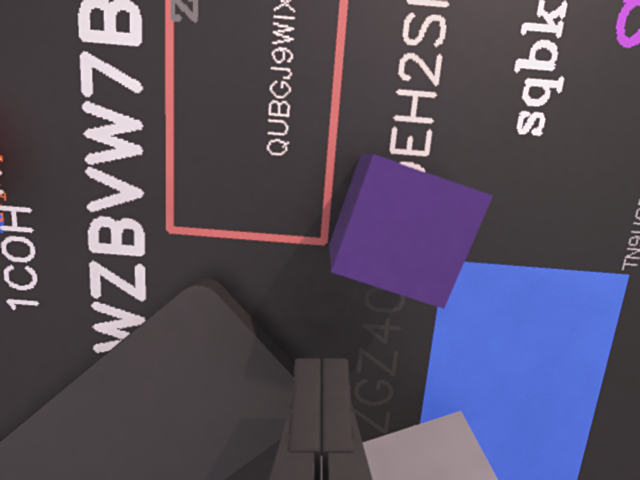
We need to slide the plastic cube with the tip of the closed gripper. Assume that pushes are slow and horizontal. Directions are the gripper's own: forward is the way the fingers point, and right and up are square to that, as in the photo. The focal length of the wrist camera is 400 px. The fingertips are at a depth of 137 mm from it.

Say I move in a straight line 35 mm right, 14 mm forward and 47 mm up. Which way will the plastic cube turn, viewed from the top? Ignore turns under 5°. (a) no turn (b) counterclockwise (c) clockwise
b

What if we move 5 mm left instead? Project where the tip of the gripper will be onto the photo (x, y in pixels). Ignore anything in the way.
(307, 375)
